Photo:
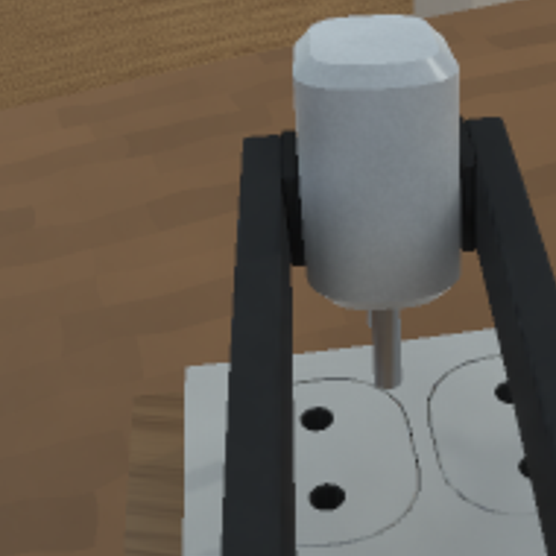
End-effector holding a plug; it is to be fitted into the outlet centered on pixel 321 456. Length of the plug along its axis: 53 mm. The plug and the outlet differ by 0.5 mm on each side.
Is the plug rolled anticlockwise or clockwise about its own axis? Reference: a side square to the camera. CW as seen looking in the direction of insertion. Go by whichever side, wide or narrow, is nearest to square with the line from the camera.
anticlockwise
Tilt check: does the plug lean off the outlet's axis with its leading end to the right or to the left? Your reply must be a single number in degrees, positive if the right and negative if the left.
-2
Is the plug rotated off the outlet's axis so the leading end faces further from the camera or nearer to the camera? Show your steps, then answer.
If it were straight, the plug would be seen about 49° from end-on
It's seen about 60° from end-on
Its rear end leans 60 - 49 = 11° further from the camera, so its leading end points nearer to the camera
So: nearer
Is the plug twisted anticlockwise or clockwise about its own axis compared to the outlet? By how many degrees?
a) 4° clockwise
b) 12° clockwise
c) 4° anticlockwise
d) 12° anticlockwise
a
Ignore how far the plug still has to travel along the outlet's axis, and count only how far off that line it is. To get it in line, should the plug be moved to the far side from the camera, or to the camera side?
To the camera side, 4.8 mm.
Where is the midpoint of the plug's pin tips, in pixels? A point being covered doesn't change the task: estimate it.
[384, 354]
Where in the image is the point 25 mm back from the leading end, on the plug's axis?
[378, 215]
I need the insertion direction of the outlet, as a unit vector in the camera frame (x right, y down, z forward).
[0.06, 0.85, 0.52]
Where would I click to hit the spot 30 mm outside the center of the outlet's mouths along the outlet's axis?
[304, 324]
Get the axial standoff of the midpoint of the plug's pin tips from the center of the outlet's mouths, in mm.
18.1
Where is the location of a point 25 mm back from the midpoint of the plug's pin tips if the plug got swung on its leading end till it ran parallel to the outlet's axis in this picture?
[375, 230]
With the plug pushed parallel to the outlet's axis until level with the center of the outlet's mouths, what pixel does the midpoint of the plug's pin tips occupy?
[389, 430]
